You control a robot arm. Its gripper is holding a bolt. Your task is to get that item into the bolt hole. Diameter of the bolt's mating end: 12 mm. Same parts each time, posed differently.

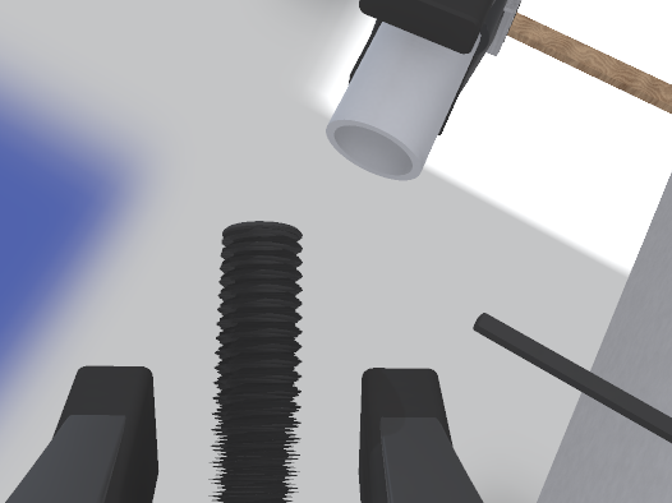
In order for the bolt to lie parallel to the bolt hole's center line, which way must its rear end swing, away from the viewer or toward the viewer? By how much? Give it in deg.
0 deg

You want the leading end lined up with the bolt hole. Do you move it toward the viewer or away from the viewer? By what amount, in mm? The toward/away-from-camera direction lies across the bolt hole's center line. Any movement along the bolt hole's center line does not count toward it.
away, 3 mm

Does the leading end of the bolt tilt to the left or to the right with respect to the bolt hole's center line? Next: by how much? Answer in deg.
left, 26 deg

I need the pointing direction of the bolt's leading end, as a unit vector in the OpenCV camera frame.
[0.01, -0.88, 0.47]

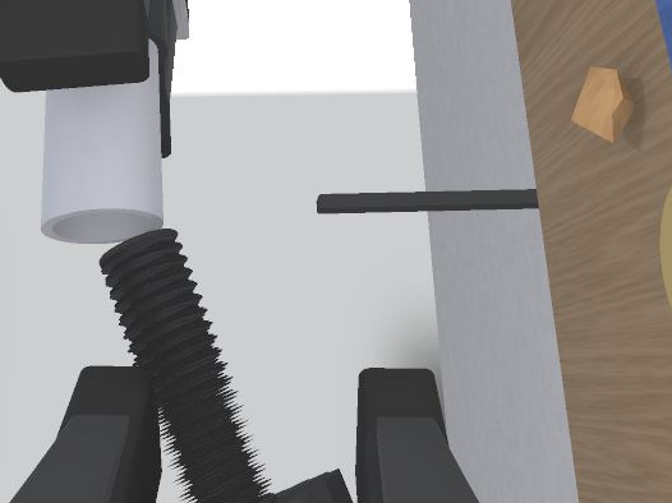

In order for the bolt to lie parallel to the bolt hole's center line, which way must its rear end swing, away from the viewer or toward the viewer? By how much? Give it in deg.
toward, 1 deg

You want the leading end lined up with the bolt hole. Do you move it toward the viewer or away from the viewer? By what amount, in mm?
toward, 4 mm

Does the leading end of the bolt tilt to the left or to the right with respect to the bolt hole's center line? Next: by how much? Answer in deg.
left, 18 deg

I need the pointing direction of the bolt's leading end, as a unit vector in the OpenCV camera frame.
[-0.40, -0.84, 0.37]

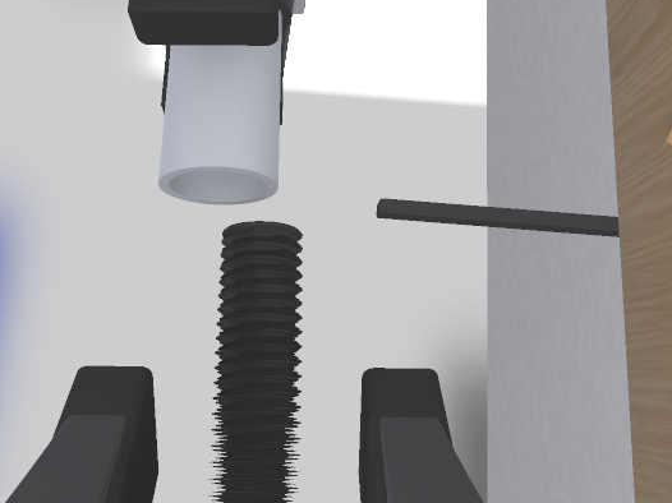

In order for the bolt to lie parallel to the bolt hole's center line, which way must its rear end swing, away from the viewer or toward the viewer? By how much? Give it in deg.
0 deg

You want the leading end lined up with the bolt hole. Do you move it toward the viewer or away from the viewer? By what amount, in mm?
toward, 8 mm

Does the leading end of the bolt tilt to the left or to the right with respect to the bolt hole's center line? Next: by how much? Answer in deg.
0 deg

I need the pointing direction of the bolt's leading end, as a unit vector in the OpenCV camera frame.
[0.01, -0.88, 0.47]

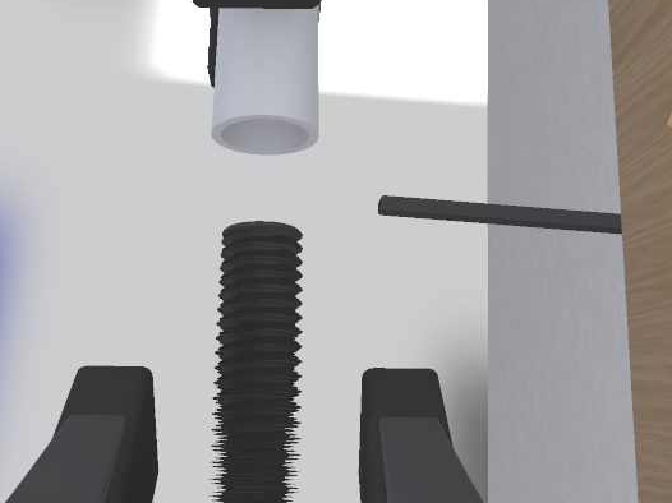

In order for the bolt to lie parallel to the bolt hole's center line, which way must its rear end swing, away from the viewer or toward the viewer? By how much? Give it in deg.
0 deg

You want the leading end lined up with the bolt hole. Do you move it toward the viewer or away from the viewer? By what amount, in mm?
0 mm

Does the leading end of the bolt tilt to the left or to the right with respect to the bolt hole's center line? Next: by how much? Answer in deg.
0 deg

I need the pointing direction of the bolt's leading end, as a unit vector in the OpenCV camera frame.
[0.01, -0.88, 0.47]

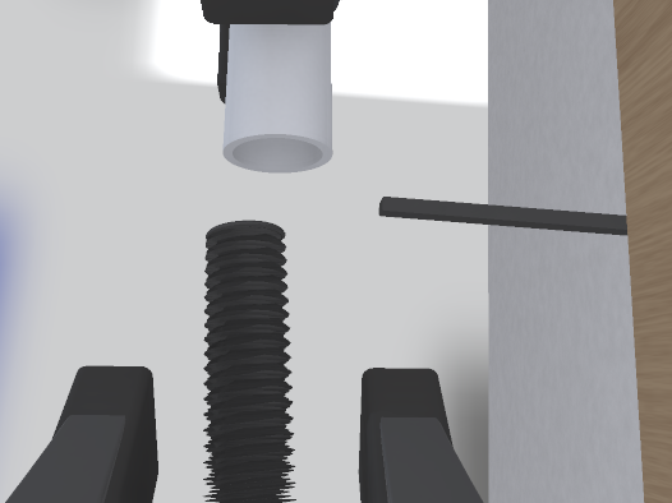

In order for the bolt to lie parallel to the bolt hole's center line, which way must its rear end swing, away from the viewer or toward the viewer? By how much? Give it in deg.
away, 3 deg

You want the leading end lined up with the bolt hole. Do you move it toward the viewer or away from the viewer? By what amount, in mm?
toward, 3 mm

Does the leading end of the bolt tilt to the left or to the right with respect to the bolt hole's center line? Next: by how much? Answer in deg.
left, 3 deg

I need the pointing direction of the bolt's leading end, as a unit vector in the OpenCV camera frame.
[-0.05, -0.86, 0.51]

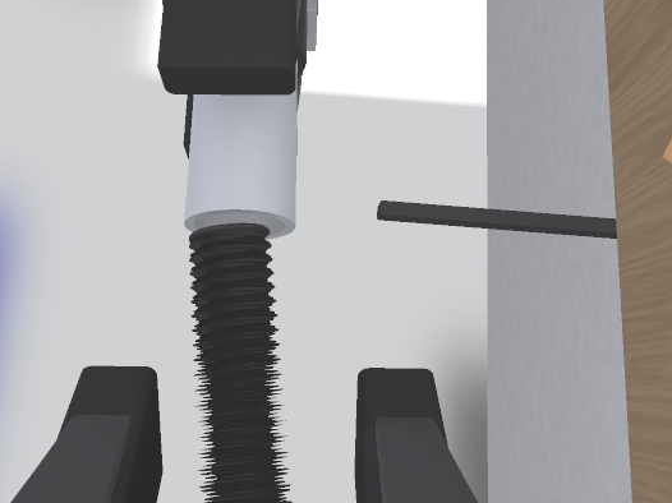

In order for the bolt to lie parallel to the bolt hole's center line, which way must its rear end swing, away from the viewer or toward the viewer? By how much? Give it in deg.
toward, 3 deg

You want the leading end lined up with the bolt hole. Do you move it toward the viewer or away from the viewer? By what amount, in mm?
away, 4 mm

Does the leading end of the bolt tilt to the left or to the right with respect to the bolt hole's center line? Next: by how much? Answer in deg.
left, 6 deg

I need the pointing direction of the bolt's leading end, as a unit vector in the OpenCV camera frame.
[-0.10, -0.91, 0.41]

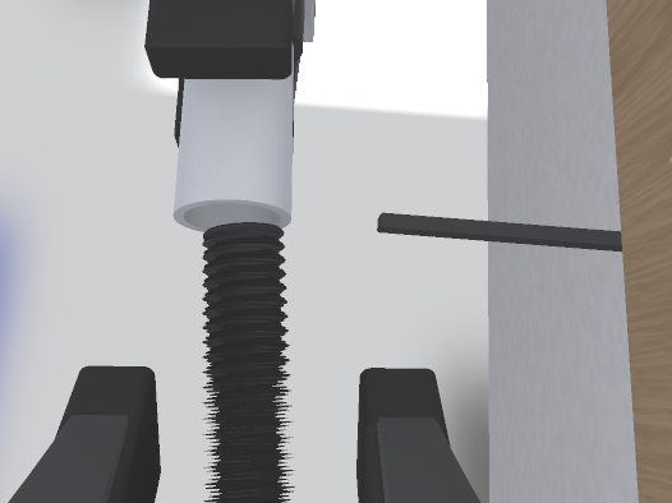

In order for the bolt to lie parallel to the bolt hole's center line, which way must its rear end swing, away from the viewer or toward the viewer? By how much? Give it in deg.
toward, 3 deg

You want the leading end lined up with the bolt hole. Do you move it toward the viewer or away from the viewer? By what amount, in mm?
toward, 4 mm

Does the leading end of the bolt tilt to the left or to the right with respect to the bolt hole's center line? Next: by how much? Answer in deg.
left, 4 deg

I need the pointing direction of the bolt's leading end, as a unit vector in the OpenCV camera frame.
[-0.05, -0.90, 0.43]

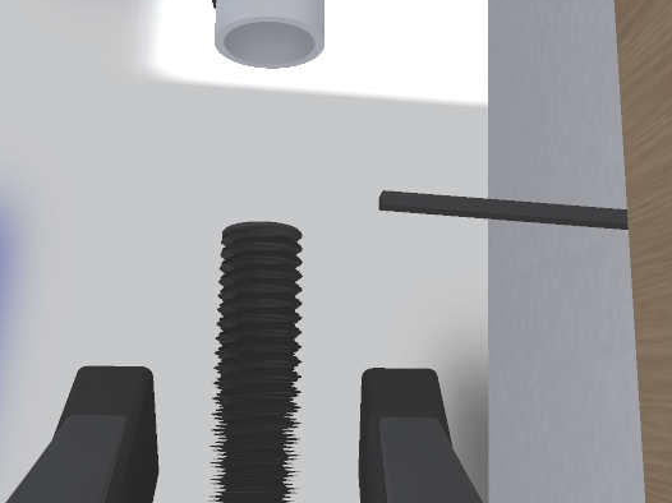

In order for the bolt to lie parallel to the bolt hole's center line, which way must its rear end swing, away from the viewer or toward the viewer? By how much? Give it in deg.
0 deg

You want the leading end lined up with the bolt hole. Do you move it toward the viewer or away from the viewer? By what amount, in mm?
toward, 11 mm

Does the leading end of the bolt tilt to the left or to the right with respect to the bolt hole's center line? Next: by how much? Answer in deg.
0 deg

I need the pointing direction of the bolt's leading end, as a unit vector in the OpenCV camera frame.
[0.01, -0.89, 0.46]
